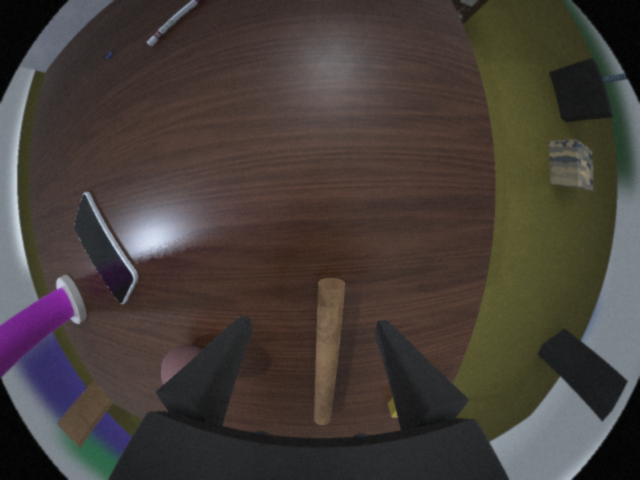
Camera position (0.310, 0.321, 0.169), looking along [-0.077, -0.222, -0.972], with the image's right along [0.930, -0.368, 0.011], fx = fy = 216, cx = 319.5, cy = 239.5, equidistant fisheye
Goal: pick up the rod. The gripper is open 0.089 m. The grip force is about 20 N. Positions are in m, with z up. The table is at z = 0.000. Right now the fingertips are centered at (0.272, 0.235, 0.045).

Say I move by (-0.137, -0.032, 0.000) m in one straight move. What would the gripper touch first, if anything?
The ball

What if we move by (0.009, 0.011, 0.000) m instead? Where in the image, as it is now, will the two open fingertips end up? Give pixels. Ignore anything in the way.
(254, 310) and (383, 313)

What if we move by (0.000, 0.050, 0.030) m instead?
(195, 282) and (364, 291)

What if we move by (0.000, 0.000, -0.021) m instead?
(258, 310) and (369, 313)

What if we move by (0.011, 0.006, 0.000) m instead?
(261, 314) and (388, 316)

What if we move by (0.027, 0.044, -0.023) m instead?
(263, 248) and (385, 251)

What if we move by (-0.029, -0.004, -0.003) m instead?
(225, 335) and (339, 343)
